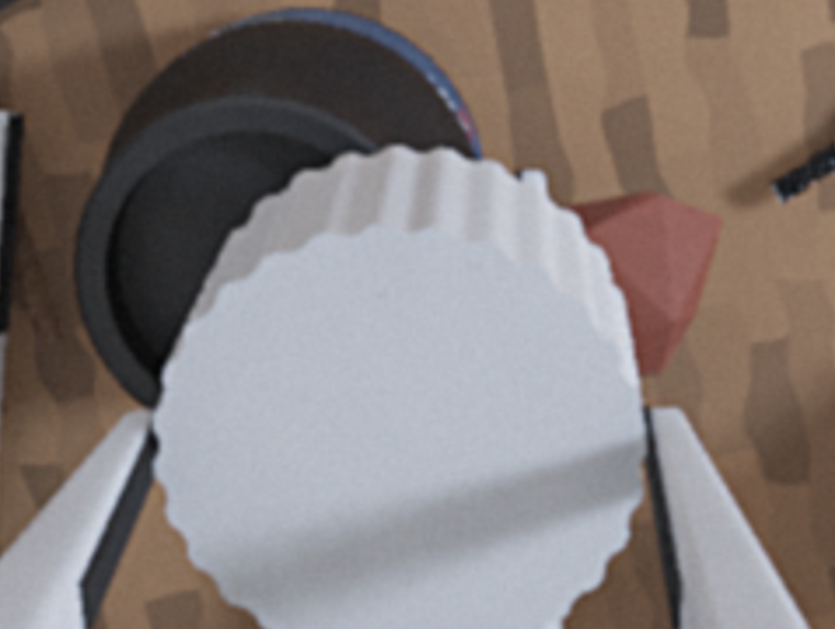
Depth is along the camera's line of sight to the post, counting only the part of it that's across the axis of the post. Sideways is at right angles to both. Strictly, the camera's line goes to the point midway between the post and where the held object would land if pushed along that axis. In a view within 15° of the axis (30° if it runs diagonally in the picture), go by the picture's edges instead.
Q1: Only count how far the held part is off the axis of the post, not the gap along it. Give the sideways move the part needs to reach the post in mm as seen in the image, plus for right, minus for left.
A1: -25.3 mm

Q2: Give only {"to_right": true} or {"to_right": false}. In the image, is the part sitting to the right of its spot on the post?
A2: {"to_right": true}

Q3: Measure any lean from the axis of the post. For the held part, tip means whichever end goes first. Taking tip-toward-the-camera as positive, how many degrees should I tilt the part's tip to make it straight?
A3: -6 degrees

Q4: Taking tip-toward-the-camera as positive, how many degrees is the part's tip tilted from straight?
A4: 6 degrees

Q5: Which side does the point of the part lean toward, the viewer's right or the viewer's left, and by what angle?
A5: The viewer's left, 2°

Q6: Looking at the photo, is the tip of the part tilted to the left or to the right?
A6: To the left.

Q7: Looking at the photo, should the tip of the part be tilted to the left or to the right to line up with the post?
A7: To the right.
